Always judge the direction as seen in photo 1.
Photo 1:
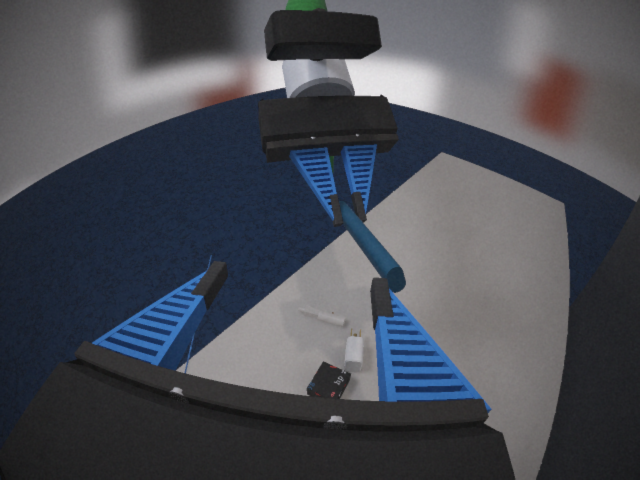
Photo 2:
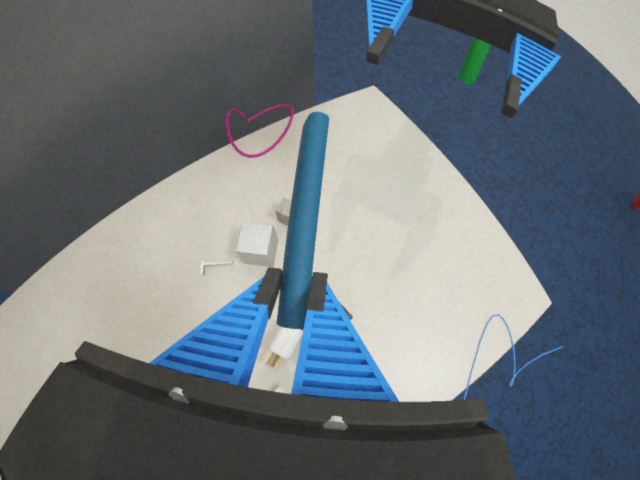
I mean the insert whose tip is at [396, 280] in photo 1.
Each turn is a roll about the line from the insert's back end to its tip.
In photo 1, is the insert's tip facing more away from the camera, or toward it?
toward
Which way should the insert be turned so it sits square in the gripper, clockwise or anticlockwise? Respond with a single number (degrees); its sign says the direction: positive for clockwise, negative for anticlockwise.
+21
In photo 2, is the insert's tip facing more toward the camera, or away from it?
away
